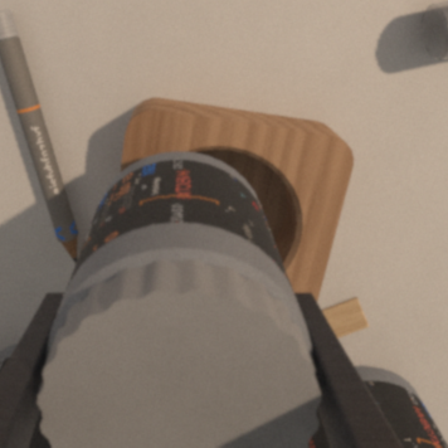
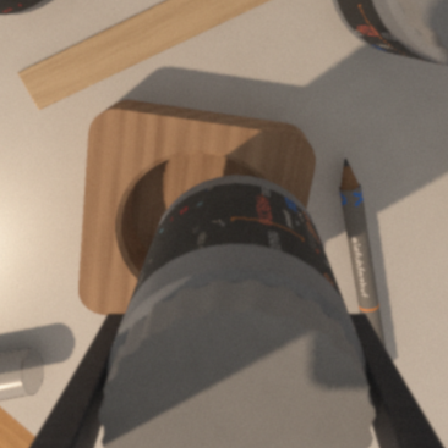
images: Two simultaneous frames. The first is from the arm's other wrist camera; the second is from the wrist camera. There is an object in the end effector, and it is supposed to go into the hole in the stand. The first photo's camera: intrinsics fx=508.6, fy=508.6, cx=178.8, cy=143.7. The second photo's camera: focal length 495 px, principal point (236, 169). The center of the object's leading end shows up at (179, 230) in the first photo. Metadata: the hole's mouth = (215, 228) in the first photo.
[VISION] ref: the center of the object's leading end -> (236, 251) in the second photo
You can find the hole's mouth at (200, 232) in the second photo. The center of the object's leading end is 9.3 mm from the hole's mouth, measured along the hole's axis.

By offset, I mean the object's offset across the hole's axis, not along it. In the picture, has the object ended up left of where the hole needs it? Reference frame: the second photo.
No

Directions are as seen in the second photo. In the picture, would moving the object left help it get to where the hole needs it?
Yes

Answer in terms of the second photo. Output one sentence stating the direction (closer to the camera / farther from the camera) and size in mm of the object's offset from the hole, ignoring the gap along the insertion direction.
The object is 2.8 mm farther from the camera.

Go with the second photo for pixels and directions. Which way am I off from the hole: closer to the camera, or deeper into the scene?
Deeper into the scene.
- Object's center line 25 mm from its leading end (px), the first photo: (179, 264)
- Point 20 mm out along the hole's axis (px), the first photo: (219, 253)
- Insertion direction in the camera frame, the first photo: [0.00, -0.29, 0.96]
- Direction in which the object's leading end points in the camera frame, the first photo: [0.00, -0.29, 0.96]
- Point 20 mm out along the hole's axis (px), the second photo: (197, 254)
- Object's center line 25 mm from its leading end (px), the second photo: (236, 284)
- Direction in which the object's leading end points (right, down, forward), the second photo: [0.00, -0.29, 0.96]
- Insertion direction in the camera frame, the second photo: [0.00, -0.29, 0.96]
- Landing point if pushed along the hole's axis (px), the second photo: (236, 241)
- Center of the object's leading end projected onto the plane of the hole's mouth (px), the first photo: (179, 219)
